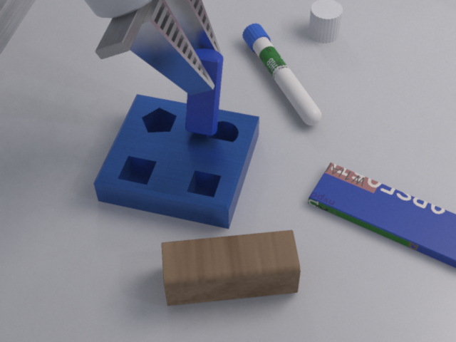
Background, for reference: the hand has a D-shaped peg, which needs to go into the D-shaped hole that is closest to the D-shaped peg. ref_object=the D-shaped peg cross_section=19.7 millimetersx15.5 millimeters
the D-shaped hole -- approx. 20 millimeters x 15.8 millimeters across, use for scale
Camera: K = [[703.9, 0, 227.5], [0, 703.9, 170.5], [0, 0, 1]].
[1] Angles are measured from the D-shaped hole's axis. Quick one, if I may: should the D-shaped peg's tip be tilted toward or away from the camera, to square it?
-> Away
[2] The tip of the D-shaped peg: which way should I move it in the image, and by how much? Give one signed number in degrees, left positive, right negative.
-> -6°
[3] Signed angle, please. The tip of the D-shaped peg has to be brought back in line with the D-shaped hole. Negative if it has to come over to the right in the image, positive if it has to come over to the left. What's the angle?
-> -6°
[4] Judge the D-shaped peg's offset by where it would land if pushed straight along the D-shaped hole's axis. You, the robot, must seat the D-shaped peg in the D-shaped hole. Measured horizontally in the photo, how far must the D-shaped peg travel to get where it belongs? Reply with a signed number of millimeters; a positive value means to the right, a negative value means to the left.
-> +13.3 mm
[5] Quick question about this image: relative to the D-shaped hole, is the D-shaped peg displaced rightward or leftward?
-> It's displaced leftward.
